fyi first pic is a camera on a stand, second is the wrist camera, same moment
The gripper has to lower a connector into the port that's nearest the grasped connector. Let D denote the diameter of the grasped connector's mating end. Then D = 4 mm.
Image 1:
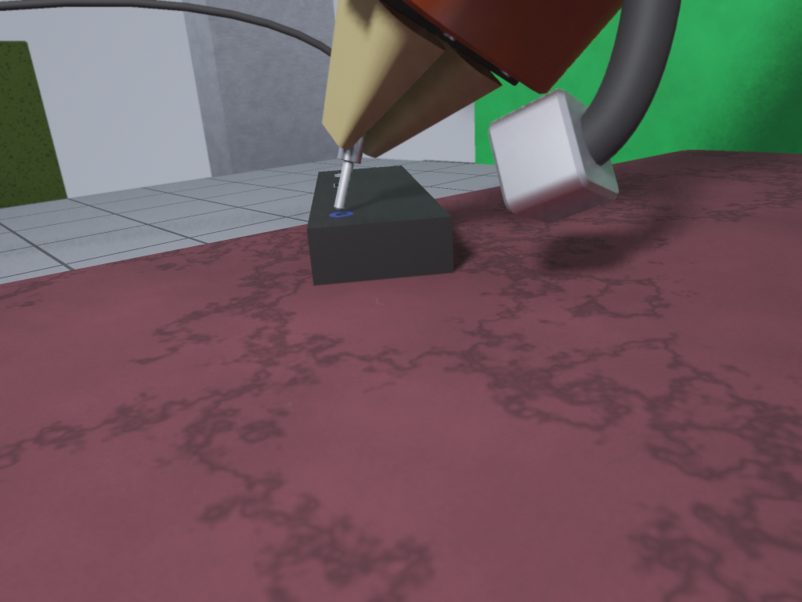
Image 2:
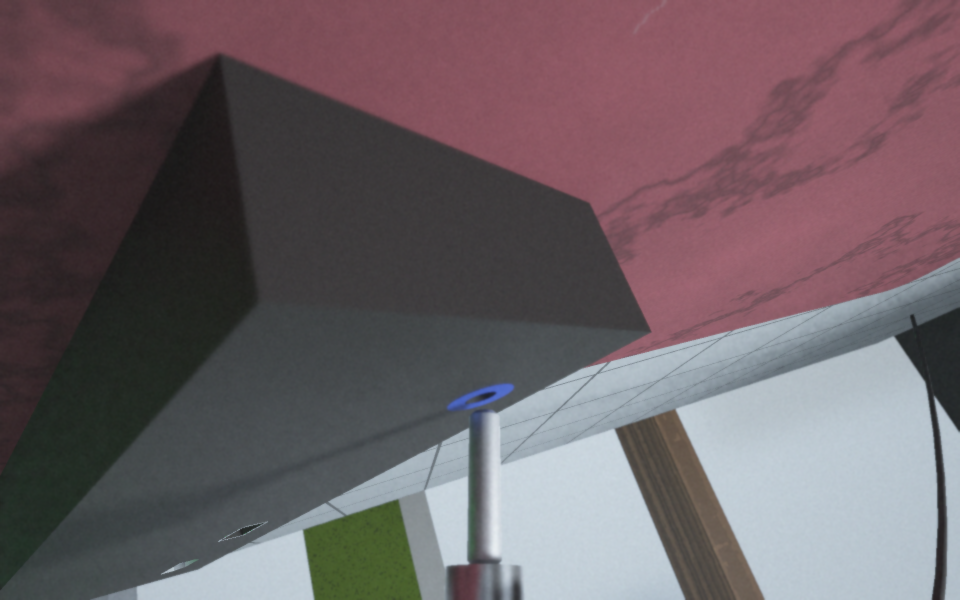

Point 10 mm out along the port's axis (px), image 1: (338, 187)
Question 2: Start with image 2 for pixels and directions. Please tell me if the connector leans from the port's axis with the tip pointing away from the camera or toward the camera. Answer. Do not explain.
Away
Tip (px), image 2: (484, 412)
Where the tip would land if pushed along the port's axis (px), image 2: (480, 399)
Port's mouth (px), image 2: (480, 397)
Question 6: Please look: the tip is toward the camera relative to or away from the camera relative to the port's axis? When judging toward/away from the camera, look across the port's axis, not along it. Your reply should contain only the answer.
Away
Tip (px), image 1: (338, 209)
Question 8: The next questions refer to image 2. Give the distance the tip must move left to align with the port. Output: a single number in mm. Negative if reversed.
-0.1
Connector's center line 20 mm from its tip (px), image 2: (484, 586)
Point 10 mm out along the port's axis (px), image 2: (505, 474)
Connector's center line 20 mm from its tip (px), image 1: (350, 155)
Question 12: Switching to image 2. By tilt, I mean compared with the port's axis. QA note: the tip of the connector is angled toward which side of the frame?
Right
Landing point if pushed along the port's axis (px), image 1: (339, 214)
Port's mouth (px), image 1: (341, 214)
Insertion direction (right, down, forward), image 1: [0.06, 0.94, 0.34]
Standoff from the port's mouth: 1.8 mm
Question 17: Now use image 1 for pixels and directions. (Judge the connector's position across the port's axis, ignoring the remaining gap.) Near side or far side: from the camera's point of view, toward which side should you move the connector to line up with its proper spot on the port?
Near side
